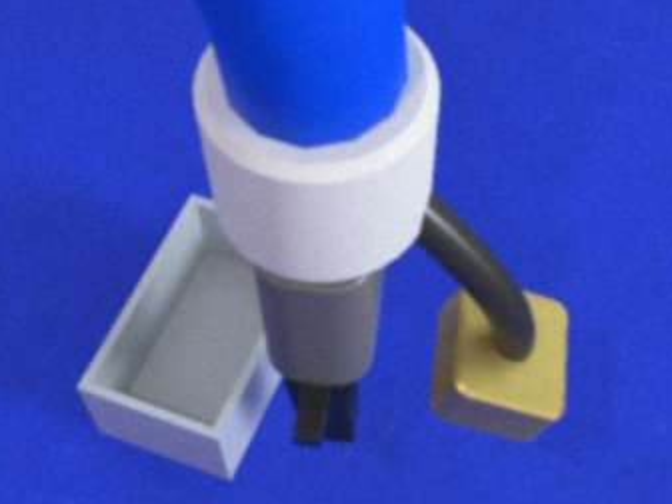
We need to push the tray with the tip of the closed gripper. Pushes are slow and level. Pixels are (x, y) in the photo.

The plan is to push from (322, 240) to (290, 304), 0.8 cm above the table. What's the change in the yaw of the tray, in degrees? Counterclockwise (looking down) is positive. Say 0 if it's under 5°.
-11
